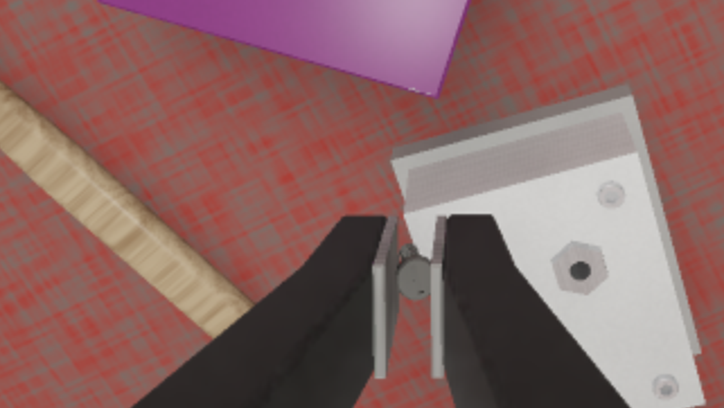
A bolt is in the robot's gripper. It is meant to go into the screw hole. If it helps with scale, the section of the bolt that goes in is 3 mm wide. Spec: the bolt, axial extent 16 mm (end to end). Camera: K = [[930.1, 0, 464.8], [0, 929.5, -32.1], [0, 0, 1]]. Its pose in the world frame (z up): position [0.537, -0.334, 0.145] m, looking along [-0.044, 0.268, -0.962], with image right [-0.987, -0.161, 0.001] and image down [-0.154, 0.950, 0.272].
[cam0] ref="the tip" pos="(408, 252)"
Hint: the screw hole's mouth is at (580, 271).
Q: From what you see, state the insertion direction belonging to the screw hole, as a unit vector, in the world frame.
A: [0.00, 0.00, -1.00]
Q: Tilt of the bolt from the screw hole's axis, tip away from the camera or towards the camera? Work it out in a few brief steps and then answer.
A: Tip at (408, 252)
10 mm back along its center line: (413, 268)
If it were straight, that would be at (404, 292)
The difference has a component of 20.5 px towards the camera
At about 6.19 px/mm, that's 20.5 / 6.19 = 3.3 mm
Its rear end leans asin(3.3 / 10) = 19° that way, so its tip points away from the camera
Answer: away
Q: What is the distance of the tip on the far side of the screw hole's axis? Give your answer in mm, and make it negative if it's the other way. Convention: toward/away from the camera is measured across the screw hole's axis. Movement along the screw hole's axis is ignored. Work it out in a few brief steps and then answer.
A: Tip at (408, 252), screw hole at (580, 271)
Gap along the axis ≈ 0.9 mm
Pushed straight in, it lands at (409, 249)
Its miss has a component of 30.5 px towards the camera
Scale that way ≈ 5.74 px/mm
Offset = 30.5 / 5.74 = 5.3 mm
Answer: -5.3
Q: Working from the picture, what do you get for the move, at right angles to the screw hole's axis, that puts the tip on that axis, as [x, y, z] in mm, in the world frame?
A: [-26.5, -0.4, 0.0]
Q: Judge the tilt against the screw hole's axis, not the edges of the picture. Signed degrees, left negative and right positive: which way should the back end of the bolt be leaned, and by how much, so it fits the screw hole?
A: -8°
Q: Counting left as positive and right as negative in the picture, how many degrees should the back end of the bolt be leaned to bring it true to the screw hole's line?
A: 8°
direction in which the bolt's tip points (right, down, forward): [-0.13, 0.07, 0.99]
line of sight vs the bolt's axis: 13 deg
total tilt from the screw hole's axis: 21 deg
